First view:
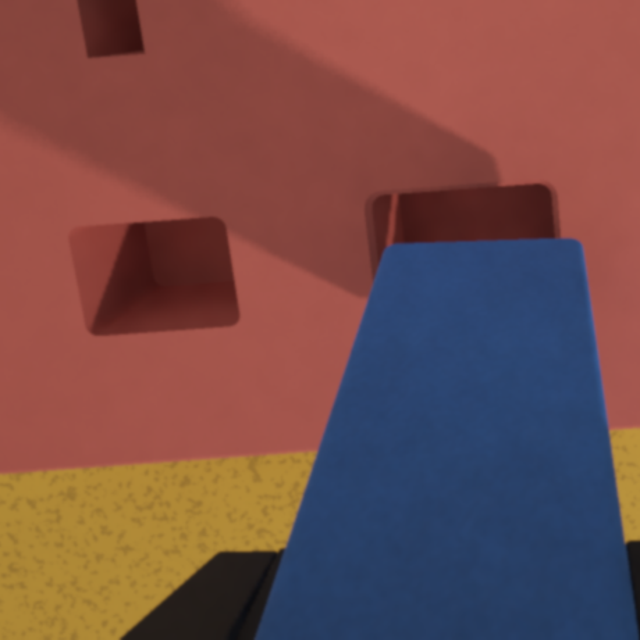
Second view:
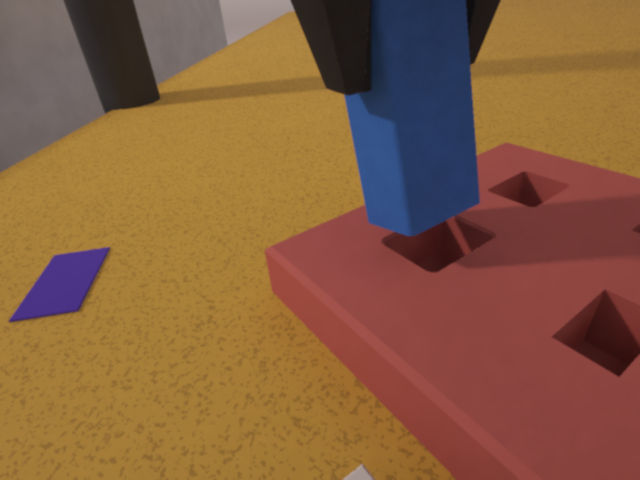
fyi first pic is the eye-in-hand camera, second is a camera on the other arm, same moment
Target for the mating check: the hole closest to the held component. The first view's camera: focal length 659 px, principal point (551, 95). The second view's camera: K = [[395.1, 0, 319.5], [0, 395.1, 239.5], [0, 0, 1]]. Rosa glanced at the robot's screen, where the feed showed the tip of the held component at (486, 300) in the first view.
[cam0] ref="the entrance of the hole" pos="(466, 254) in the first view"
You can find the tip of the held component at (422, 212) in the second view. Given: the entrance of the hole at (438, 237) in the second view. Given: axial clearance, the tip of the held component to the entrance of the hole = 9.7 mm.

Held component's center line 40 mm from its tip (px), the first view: (465, 575)
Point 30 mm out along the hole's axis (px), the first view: (435, 350)
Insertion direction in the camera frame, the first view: [-0.01, -0.15, 0.99]
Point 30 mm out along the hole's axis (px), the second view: (447, 151)
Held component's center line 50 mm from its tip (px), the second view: (400, 41)
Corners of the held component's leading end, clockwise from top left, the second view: (365, 222), (431, 192), (482, 201), (411, 237)
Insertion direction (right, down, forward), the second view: [0.08, 0.83, 0.55]
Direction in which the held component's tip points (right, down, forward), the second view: [0.22, 0.90, 0.38]
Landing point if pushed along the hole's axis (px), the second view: (420, 237)
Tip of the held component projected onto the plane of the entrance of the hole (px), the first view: (492, 274)

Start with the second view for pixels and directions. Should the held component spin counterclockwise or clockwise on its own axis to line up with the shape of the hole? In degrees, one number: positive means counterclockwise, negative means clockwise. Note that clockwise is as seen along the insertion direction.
3.2

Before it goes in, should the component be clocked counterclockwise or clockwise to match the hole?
counterclockwise

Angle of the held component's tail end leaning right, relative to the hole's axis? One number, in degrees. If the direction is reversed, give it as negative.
-11.1

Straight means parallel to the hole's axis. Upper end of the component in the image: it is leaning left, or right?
left

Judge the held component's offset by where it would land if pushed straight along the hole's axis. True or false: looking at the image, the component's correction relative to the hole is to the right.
True

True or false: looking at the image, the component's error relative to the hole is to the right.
False

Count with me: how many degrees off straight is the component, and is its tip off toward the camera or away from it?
7.9 degrees, toward the camera.

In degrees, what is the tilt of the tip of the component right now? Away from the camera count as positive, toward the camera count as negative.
-7.9°
